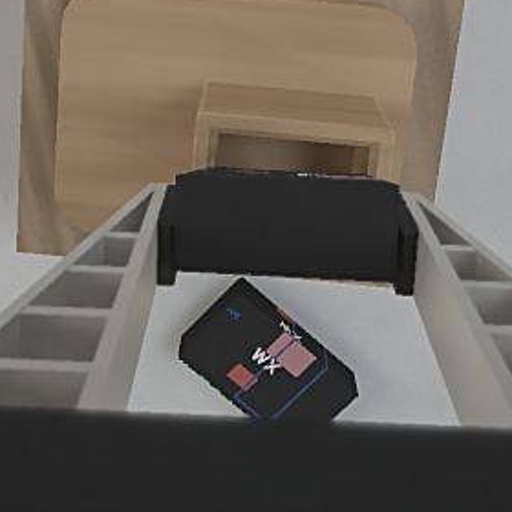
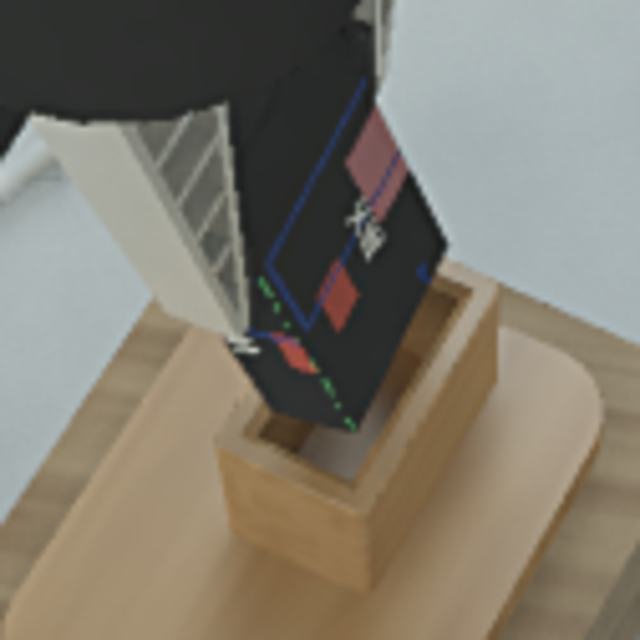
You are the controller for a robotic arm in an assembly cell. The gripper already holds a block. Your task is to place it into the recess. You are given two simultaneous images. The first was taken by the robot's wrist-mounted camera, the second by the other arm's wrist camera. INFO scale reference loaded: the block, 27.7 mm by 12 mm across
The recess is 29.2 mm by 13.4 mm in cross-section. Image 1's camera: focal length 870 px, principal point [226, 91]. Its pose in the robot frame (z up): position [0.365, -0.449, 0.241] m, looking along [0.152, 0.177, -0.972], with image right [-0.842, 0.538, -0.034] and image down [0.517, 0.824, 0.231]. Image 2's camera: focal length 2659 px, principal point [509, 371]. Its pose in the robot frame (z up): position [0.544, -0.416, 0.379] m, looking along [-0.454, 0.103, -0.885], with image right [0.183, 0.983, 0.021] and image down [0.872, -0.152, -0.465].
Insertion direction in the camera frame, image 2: [-0.02, 0.47, 0.88]

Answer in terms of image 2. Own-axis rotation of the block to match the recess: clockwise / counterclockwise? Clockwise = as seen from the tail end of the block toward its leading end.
Clockwise

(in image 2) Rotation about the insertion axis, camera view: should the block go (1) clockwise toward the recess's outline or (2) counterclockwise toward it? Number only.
1
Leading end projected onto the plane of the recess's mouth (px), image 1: [283, 182]

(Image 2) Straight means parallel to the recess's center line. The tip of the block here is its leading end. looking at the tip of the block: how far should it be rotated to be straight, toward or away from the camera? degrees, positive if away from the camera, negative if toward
+6°

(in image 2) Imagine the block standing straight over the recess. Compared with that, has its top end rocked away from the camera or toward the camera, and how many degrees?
Away from the camera, 6 degrees.
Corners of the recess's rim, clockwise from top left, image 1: [216, 134], [371, 149], [362, 216], [211, 201]

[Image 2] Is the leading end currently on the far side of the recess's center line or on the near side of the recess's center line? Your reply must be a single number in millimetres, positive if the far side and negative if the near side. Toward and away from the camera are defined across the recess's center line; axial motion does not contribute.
-1.9

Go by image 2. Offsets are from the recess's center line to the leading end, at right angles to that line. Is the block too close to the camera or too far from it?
Too close
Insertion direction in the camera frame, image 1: [0.03, -0.23, 0.97]
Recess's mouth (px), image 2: [359, 362]
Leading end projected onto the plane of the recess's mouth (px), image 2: [365, 374]
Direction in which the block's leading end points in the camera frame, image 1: [0.07, 0.07, 1.00]
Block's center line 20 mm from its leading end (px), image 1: [284, 212]
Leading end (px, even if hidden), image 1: [284, 204]
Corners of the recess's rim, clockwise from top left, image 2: [367, 252], [460, 294], [351, 476], [255, 431]
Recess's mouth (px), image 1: [290, 175]
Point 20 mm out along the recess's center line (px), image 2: [354, 283]
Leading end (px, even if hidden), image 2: [363, 331]

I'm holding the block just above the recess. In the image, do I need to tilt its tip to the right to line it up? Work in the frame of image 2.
No

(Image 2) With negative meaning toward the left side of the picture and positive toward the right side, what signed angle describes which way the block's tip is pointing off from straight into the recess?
+16°
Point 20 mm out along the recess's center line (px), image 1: [294, 214]
